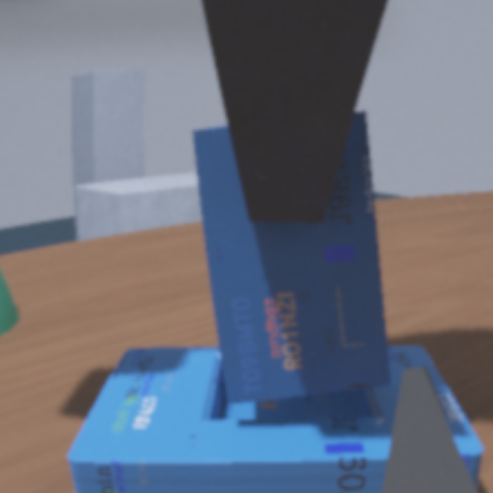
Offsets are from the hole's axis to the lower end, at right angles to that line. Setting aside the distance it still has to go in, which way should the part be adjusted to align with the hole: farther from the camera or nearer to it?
Farther
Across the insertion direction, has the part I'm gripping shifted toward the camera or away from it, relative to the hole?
It has shifted toward the camera.
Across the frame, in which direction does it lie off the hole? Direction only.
right
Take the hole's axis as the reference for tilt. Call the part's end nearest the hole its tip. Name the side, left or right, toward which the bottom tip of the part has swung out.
right
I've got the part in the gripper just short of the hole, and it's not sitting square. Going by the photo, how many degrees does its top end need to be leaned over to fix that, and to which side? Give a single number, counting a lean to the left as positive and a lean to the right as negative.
-7°
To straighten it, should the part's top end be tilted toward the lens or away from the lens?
Toward the lens, 8 degrees.
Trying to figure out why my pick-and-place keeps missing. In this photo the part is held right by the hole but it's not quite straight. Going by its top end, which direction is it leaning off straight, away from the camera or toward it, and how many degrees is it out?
Away from the camera, 8°
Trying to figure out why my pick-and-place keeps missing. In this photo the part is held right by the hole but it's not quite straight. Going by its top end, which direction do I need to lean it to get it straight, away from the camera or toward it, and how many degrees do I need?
Toward the camera, 8°
